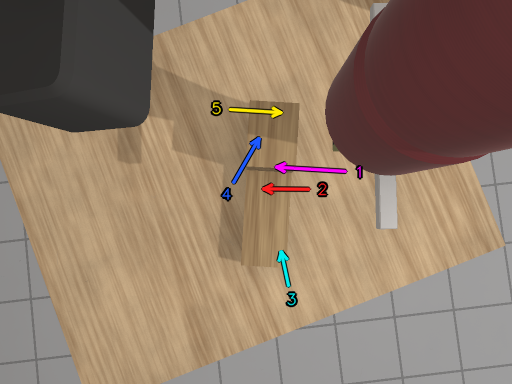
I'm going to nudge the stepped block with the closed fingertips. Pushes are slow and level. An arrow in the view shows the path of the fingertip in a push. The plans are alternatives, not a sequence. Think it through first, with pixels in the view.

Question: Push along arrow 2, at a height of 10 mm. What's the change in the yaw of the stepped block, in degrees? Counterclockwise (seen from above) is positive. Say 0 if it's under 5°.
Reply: Center of mass: (269, 167)
Path: (308, 189) to (263, 188)
Looking along the push, its line passes 19 mm left of the center of mass.
Pushing on the left turns it clockwise.
Answer: -31

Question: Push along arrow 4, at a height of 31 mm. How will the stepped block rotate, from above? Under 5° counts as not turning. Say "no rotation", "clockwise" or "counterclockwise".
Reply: Center of mass: (269, 167)
Path: (233, 182) to (258, 138)
Looking along the push, its line passes 19 mm left of the center of mass.
Pushing on the left turns it clockwise.
Answer: clockwise

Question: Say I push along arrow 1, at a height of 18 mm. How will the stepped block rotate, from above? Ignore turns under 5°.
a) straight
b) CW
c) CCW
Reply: Center of mass: (269, 167)
Path: (345, 171) to (276, 167)
The line of the push goes through the center of mass.
That leaves almost no lever to turn it.
Answer: a
